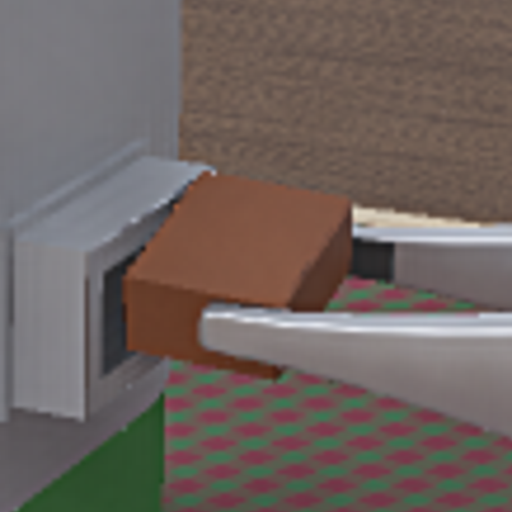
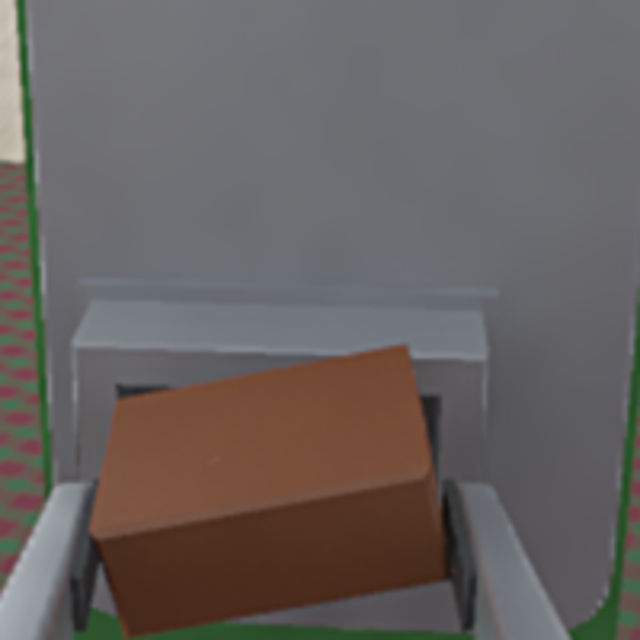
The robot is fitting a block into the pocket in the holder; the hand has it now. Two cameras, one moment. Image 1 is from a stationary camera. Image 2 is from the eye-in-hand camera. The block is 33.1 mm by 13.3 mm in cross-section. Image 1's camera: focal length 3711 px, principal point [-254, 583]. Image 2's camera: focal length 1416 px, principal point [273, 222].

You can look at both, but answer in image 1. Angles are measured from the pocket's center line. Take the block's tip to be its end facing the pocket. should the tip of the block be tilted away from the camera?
yes
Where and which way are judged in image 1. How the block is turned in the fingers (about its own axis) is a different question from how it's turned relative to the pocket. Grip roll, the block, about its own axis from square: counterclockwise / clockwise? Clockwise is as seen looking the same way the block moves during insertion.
counterclockwise
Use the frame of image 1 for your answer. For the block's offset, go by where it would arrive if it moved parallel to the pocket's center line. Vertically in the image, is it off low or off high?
High
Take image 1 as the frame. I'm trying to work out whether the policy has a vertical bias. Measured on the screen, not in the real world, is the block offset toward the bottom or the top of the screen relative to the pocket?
Top
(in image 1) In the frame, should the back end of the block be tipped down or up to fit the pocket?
up
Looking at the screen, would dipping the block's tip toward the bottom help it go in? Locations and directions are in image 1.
Yes
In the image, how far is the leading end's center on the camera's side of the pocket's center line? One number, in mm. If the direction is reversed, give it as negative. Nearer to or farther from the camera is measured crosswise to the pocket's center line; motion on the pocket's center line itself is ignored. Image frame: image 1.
2.3
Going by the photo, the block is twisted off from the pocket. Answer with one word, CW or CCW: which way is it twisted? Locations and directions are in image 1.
CCW
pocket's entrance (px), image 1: [152, 290]
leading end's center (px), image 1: [161, 257]
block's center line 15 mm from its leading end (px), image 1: [251, 276]
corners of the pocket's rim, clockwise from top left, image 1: [102, 273], [202, 204], [200, 306], [101, 379]
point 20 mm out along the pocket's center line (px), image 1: [270, 309]
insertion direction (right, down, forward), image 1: [-0.86, -0.19, 0.48]
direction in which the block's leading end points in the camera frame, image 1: [-0.89, -0.22, 0.39]
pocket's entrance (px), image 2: [277, 457]
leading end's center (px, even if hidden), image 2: [273, 418]
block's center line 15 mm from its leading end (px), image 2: [273, 495]
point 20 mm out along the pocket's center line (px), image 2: [263, 553]
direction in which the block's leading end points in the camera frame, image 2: [0.00, -0.40, 0.92]
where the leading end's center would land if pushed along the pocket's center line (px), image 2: [274, 413]
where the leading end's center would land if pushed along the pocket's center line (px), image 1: [152, 256]
